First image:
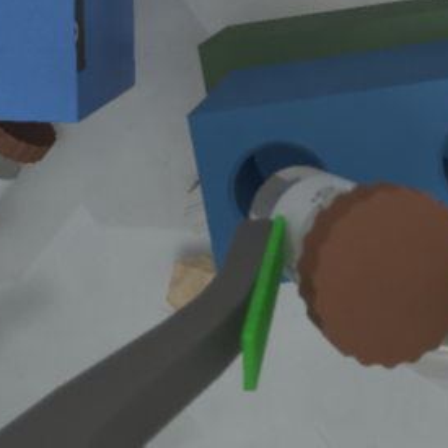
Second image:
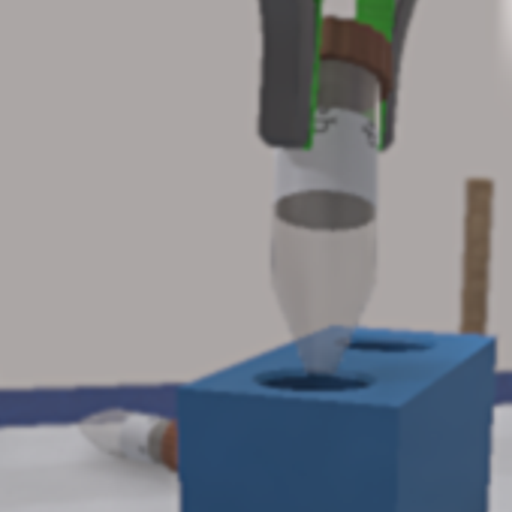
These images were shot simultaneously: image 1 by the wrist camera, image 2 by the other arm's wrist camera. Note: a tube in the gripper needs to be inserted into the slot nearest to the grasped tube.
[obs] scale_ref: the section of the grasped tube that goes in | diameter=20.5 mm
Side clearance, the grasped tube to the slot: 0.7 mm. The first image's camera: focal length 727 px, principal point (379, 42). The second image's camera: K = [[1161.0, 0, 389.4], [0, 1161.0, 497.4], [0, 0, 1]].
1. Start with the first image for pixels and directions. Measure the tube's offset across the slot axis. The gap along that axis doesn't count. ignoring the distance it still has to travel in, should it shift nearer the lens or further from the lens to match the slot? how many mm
nearer the lens, 2 mm
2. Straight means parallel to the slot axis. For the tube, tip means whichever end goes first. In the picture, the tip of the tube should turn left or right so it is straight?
right
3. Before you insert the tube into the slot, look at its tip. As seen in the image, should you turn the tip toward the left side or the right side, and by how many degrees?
The right side, 18 degrees
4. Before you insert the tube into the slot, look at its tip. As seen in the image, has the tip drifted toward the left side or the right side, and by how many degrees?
The left side, 18 degrees
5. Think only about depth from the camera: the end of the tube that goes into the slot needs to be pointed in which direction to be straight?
Toward the camera
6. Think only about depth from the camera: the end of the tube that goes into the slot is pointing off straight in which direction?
Away from the camera
